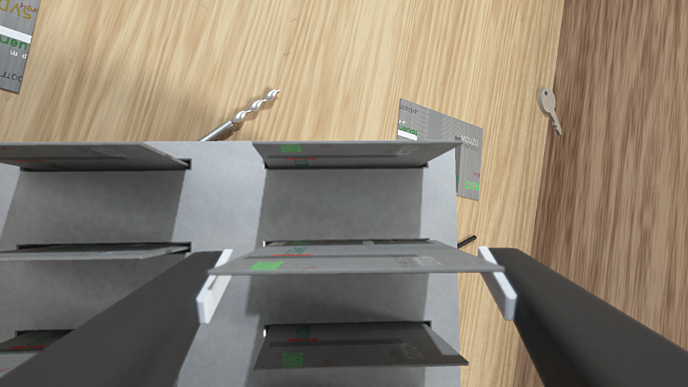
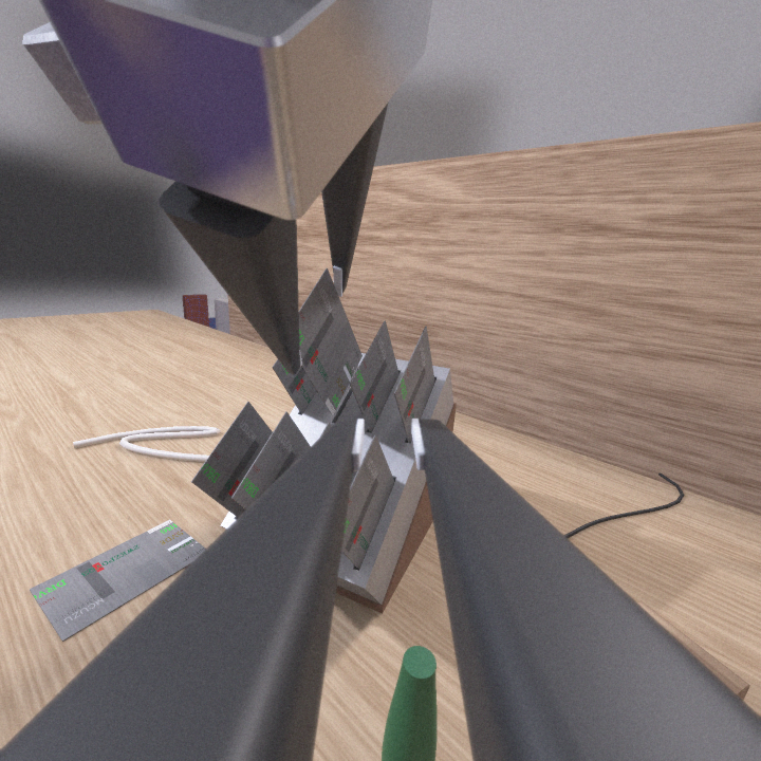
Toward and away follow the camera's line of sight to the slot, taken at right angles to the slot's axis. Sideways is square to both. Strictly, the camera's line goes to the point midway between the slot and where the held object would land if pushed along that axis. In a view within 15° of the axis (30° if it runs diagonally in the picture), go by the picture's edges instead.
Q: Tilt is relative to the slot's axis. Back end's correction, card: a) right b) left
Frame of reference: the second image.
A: a

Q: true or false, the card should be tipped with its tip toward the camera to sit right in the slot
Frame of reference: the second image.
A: true

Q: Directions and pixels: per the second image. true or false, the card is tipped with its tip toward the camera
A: false

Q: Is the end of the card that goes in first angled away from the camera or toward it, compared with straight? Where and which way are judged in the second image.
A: away

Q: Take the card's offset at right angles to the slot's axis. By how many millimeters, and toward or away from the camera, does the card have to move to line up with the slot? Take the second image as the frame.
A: 2 mm toward the camera.

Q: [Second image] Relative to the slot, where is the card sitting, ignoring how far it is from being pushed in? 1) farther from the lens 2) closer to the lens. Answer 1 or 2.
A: 1

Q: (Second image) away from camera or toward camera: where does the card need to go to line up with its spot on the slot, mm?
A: toward camera, 2 mm
